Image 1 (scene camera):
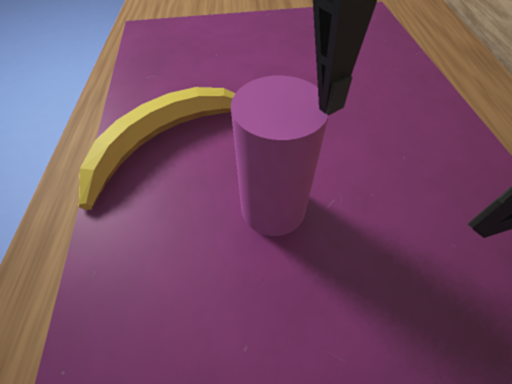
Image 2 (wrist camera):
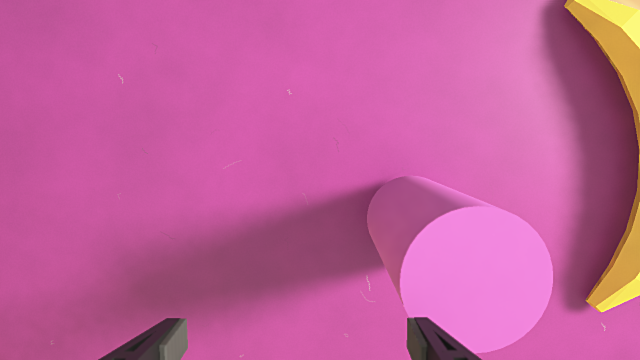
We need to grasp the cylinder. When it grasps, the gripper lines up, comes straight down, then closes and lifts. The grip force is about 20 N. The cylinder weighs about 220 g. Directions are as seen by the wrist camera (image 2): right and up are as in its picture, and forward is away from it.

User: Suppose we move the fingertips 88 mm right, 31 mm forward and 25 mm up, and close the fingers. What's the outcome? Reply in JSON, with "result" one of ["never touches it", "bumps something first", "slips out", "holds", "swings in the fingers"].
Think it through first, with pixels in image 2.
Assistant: Open fingertips: (415, 247) and (595, 246)
Their height above the table: 74 mm
Way in: a finger hits the cylinder at (434, 285).
Answer: {"result": "bumps something first"}

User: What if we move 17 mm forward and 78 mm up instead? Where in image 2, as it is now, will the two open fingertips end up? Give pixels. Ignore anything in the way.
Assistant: (202, 120) and (396, 118)

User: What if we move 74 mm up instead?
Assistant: (187, 122) and (406, 120)
